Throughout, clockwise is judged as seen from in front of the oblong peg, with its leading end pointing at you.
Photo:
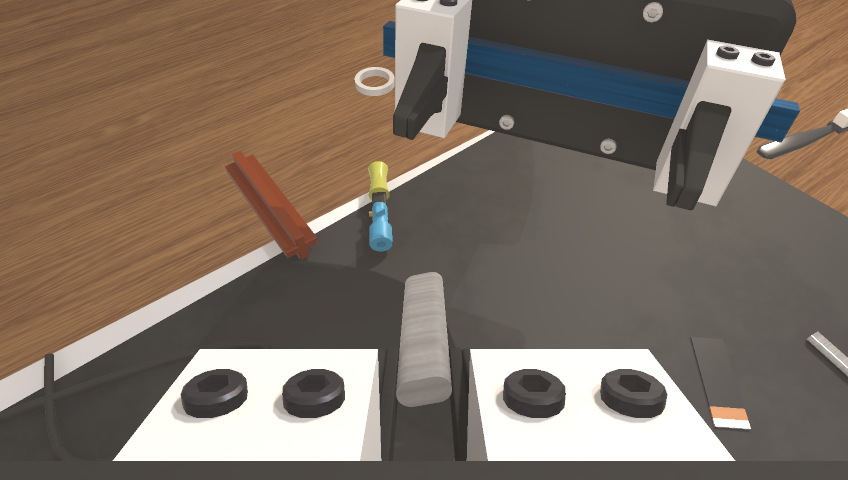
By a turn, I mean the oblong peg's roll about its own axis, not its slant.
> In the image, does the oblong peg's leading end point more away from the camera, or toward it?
away
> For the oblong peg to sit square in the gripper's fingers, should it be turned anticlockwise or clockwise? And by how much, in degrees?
12° anticlockwise
